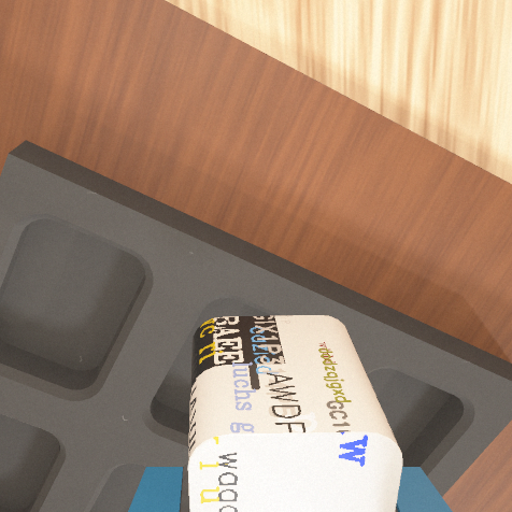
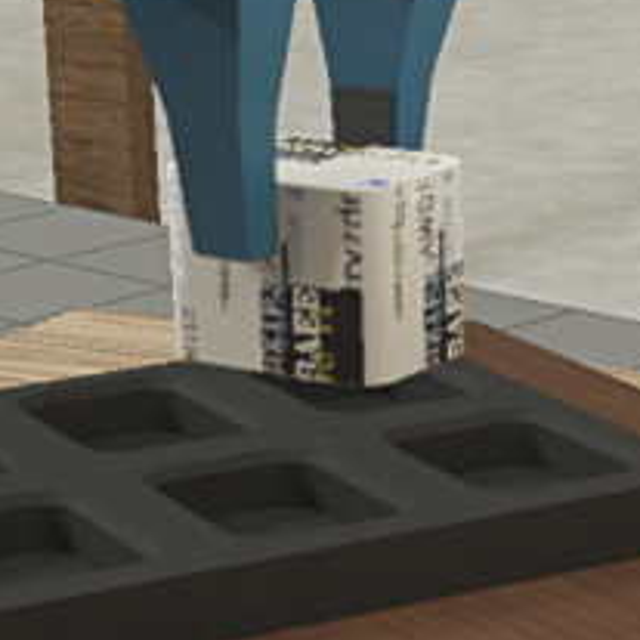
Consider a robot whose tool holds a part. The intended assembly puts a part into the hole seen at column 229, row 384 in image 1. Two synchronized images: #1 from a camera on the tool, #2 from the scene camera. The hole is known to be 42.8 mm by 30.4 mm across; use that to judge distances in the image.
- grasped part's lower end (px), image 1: (268, 407)
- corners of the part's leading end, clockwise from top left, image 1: (191, 316), (351, 313), (334, 484), (196, 487)
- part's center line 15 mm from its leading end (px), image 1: (277, 463)
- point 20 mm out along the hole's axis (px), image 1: (233, 439)
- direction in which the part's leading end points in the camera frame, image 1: [0.00, -0.40, 0.92]
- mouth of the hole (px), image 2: (276, 490)
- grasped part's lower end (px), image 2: (320, 351)
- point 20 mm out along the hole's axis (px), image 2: (272, 375)
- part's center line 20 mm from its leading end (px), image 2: (316, 231)
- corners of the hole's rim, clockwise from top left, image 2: (142, 474), (301, 446), (416, 507), (250, 538)
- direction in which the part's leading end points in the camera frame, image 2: [0.01, 0.95, 0.31]
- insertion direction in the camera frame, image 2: [0.01, 0.95, 0.30]
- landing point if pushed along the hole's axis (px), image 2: (326, 514)
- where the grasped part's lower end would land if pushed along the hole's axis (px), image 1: (257, 332)
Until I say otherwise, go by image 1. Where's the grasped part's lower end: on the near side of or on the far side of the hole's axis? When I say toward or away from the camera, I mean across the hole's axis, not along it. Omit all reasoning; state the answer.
near side
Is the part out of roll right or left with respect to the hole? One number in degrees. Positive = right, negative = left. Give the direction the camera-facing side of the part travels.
-27
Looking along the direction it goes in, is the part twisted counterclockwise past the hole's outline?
Yes.
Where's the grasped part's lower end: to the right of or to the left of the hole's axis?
right
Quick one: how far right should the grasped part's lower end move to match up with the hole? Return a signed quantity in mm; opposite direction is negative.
-8.0
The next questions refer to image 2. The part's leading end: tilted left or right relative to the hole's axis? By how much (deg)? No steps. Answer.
0°
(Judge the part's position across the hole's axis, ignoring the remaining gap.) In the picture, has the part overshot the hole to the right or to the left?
It has overshot to the right.
